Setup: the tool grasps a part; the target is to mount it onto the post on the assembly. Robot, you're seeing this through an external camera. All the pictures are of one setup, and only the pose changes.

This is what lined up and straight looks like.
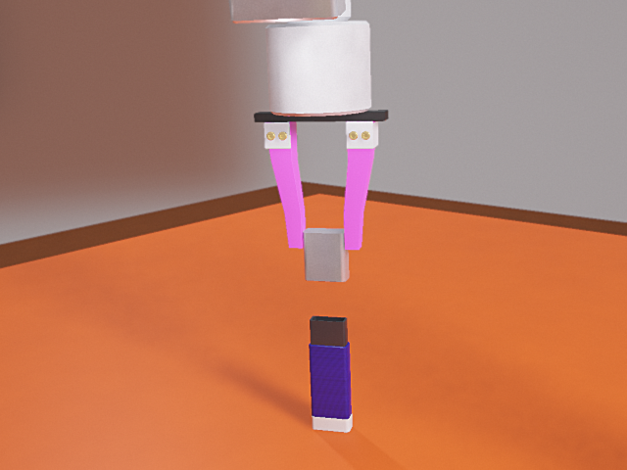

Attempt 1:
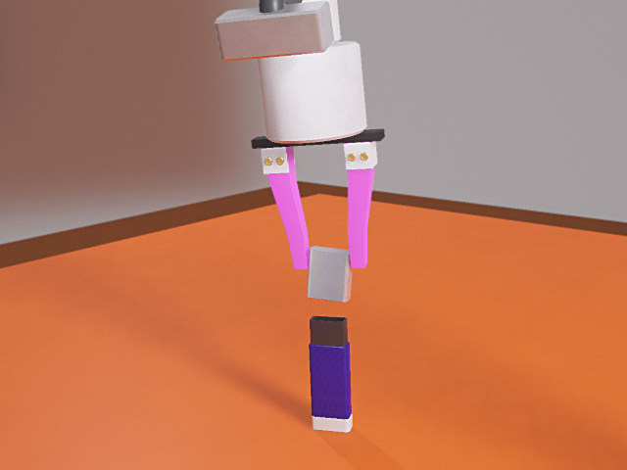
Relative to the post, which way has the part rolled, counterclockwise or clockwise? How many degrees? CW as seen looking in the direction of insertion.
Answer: 0°
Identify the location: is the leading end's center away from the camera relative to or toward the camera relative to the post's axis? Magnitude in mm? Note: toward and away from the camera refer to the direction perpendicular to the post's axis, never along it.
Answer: 2.0 mm away
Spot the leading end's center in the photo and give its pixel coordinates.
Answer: [328, 297]
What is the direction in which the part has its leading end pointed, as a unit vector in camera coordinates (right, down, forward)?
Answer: [-0.07, 0.98, 0.17]

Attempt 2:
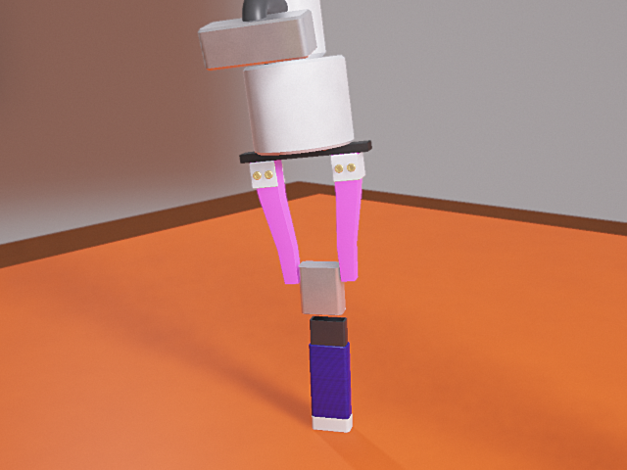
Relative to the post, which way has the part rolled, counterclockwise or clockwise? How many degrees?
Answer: 0°
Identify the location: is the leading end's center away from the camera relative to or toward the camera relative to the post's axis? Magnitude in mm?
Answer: 2.5 mm toward
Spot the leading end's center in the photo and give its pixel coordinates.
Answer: [323, 311]
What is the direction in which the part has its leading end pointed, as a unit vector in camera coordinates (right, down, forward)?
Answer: [0.06, 0.96, 0.27]

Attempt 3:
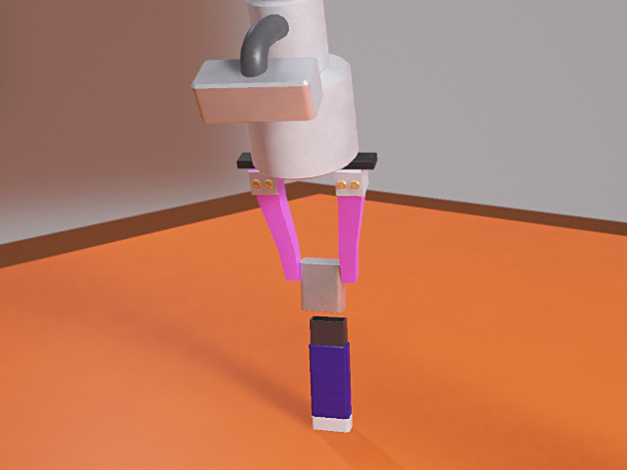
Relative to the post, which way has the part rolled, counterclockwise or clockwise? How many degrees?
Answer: 0°
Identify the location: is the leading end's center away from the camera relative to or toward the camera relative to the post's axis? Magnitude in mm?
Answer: 5.1 mm toward
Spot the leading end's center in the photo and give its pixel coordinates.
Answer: [323, 308]
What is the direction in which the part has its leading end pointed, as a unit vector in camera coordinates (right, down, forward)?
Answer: [0.02, 0.96, 0.26]
